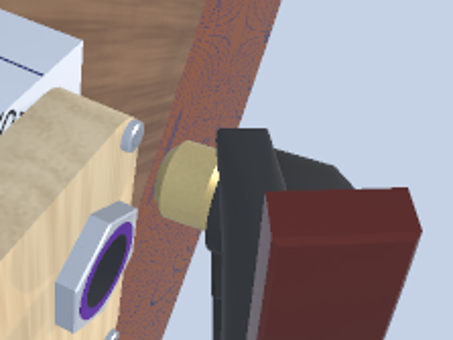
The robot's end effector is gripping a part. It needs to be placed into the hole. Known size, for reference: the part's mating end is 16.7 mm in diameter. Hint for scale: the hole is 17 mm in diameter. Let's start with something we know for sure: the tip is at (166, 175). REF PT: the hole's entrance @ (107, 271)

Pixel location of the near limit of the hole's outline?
(95, 269)

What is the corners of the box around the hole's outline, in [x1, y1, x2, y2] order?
[86, 234, 126, 308]

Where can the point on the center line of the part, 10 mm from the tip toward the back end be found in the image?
(210, 189)

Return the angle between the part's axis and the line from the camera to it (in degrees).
71

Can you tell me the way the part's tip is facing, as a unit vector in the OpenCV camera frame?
[-0.90, -0.24, 0.36]

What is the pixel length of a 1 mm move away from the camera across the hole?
1.3

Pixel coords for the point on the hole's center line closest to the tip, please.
(119, 277)

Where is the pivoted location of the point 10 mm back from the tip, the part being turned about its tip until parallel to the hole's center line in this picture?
(210, 193)

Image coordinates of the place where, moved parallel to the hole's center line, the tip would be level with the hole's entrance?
(153, 170)

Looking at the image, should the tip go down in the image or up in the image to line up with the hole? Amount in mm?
23 mm down

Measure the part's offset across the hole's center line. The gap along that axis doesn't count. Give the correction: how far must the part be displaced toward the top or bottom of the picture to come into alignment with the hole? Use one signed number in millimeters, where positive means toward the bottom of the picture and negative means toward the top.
+23 mm

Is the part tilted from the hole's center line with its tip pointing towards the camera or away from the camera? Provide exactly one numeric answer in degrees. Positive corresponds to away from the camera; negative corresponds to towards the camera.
5

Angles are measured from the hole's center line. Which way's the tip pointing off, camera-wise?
Away from the camera.

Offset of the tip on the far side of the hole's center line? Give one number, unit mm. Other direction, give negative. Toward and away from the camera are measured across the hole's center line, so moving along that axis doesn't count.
1

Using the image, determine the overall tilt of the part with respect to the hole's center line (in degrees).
7
